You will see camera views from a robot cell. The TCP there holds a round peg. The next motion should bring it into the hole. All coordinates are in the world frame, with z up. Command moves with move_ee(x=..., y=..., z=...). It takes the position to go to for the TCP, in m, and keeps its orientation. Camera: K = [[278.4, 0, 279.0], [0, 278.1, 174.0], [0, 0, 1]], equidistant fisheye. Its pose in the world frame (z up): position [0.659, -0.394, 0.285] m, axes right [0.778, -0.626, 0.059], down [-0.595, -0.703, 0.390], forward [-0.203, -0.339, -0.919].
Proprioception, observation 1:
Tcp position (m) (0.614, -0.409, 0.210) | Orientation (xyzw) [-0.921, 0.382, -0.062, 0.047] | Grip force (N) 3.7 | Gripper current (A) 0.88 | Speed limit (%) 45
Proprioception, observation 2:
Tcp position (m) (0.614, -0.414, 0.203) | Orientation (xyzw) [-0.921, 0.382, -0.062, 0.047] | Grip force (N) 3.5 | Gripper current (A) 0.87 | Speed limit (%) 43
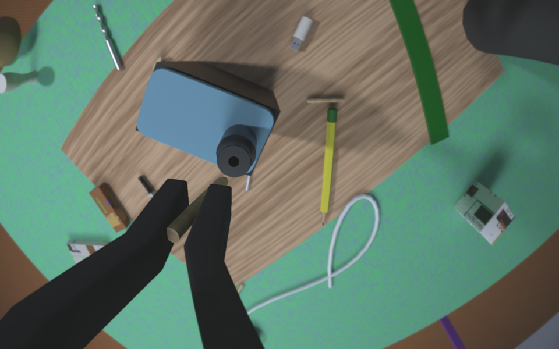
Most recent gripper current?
0.87 A
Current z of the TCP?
0.203 m
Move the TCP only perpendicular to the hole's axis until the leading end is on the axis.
move_ee(x=0.615, y=-0.416, z=0.203)
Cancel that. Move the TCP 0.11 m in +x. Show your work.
Now at (0.614, -0.414, 0.203)
Move by (0.110, 0.000, 0.000)
x: 0.614 + 0.110 = 0.724
y: -0.414 + 0.000 = -0.414
z: 0.203 + 0.000 = 0.203
=> move_ee(x=0.724, y=-0.414, z=0.203)
